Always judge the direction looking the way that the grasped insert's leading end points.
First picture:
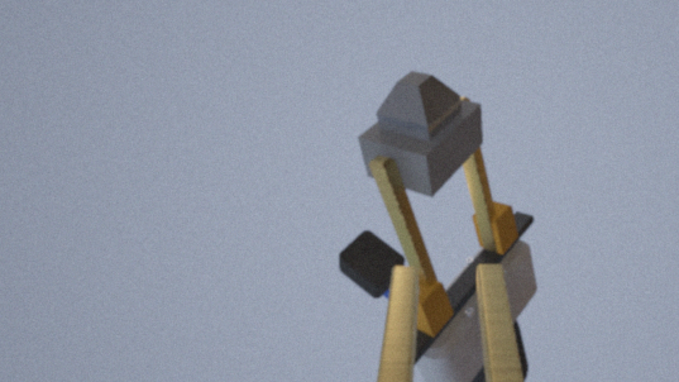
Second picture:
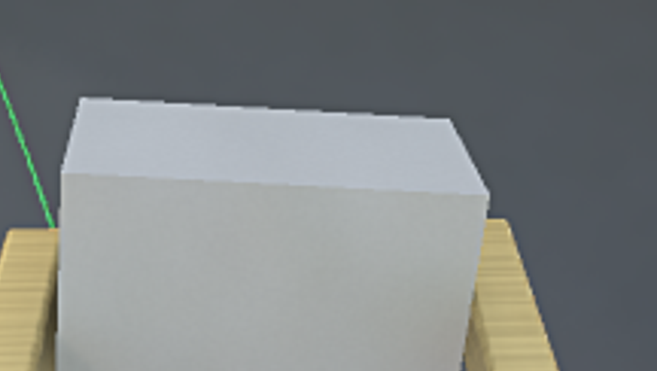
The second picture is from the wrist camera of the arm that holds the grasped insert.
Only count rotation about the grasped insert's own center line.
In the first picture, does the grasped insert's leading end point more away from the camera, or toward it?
toward

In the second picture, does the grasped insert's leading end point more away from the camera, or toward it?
away

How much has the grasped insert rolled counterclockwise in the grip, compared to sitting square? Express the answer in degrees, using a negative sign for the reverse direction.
-6
